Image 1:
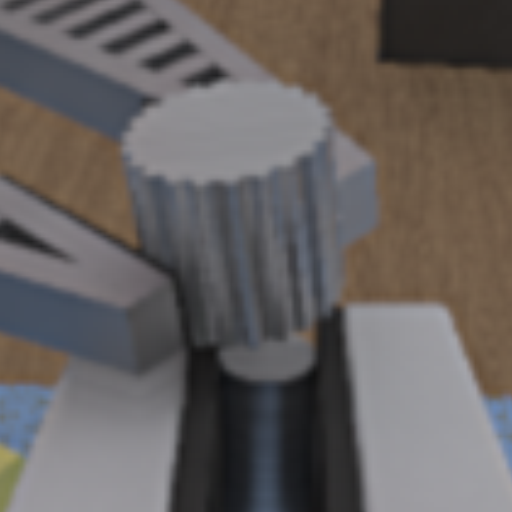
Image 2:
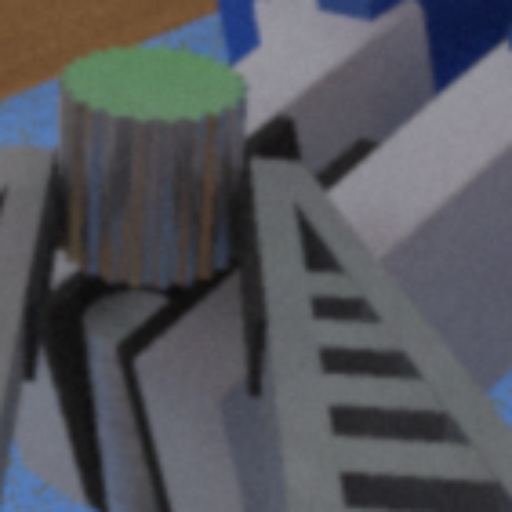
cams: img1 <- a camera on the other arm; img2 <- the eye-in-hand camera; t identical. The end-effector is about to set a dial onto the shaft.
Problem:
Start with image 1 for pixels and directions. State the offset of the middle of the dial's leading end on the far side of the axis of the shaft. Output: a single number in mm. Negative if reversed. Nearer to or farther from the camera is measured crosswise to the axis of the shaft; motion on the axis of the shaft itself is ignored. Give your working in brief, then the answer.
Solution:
Image 1: leading end at [247, 287], shaft at [267, 354]
Image 2: leading end at [146, 238], shaft at [129, 315]
Let g be the gap along the axis, d the offset away from image 1's camera, and s the offset to the right in image 1
s ≈ -1.6 mm
In image 1 it looks 4.9 mm out along the axis: 0.83 g + 0.55 d + 0.01 s = 4.9
In image 2 it looks 5.6 mm out along the axis: 0.85 g - 0.35 d + 0.4 s = 5.6
Solving: g = 6.8 mm, d = -1.3 mm
=> -1.3
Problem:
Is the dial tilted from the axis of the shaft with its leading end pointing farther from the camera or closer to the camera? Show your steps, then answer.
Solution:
Leading end at [247, 287]
10 mm back along its center line: [231, 171]
If it were straight, that would be at [248, 164]
The difference has a component of 5.8 px closer to the camera
At about 6.15 px/mm, that's 5.8 / 6.15 = 0.9 mm
Its rear end leans asin(0.9 / 10) = 5° that way, so its leading end points farther from the camera
=> Farther
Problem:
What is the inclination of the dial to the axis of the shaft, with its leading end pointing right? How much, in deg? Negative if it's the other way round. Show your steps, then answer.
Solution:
Leading end at [247, 287]
10 mm back along its center line: [231, 171]
If it were straight, that would be at [248, 164]
The difference has a component of 16.3 px left
At about 14.46 px/mm, that's 16.3 / 14.46 = 1.1 mm
Its rear end leans asin(1.1 / 10) = 6° that way, so its leading end points right
=> 6
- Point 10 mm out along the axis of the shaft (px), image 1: [269, 240]
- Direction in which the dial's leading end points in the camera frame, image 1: [0.03, 0.69, 0.73]
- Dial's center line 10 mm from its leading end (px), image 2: [151, 122]
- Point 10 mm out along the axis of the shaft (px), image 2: [115, 203]
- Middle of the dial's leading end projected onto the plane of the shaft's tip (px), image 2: [155, 314]
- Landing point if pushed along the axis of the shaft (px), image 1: [247, 364]
